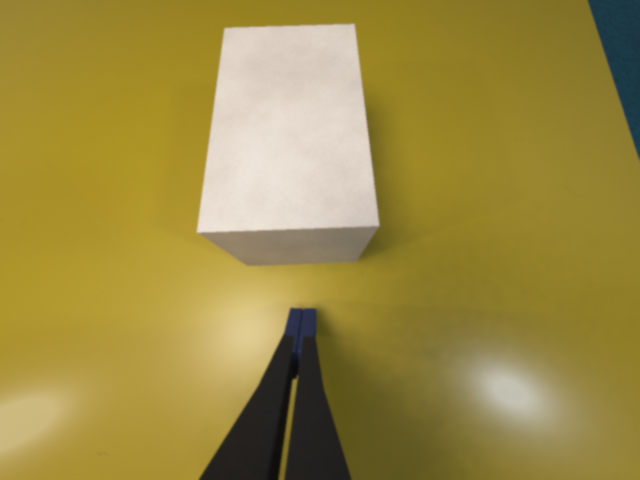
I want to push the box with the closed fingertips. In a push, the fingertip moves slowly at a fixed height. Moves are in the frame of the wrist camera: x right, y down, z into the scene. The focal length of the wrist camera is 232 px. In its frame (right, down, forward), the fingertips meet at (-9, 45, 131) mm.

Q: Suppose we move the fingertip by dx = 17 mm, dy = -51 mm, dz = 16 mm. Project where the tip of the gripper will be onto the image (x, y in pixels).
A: (332, 230)

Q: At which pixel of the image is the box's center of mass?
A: (296, 156)

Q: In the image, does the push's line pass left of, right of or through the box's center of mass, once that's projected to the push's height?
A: Right of it

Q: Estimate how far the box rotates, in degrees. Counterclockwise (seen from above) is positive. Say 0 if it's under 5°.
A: 10

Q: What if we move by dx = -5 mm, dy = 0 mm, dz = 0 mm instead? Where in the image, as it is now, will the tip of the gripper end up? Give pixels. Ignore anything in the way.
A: (294, 319)
